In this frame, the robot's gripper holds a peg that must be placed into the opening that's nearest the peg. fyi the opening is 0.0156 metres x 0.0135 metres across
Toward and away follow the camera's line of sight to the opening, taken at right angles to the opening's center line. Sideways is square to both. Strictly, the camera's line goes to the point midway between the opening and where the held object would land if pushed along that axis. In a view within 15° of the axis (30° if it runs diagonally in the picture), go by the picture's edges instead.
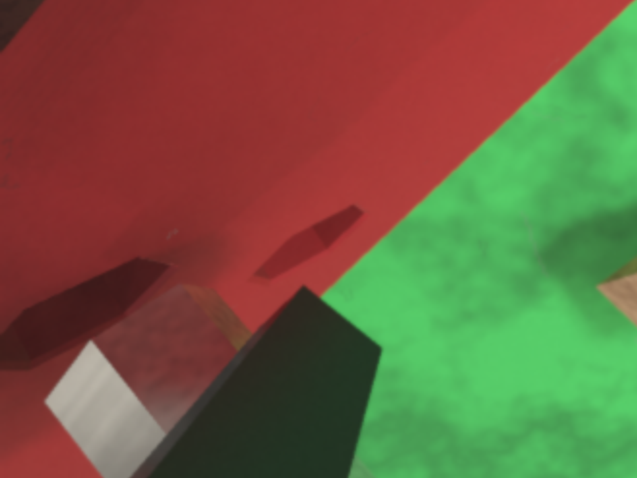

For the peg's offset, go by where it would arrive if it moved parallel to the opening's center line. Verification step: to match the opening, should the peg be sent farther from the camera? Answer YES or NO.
YES
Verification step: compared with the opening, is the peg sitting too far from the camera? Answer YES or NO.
NO
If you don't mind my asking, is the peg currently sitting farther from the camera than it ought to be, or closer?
closer
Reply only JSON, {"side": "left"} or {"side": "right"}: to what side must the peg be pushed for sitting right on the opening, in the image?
{"side": "left"}
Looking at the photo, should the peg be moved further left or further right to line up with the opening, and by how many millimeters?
Further left, 2.4 mm
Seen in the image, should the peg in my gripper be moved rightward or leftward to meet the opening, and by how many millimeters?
Leftward, 2.4 mm
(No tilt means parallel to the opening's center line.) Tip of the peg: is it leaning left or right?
Left.
